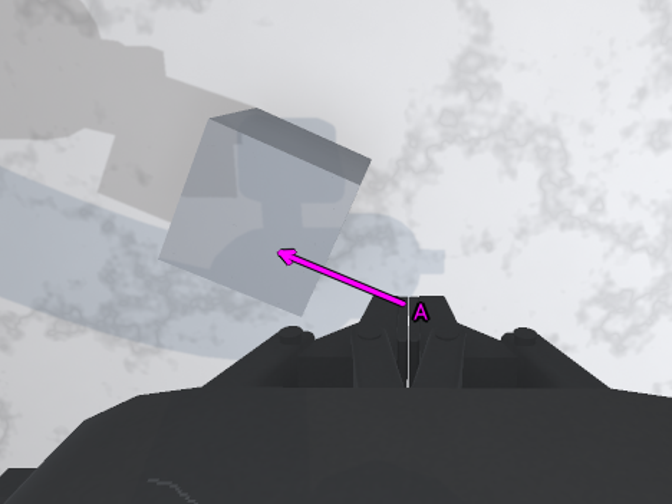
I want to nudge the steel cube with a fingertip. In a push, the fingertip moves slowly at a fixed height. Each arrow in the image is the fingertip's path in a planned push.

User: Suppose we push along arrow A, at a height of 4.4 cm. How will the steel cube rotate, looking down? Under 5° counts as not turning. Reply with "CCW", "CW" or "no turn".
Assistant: CW
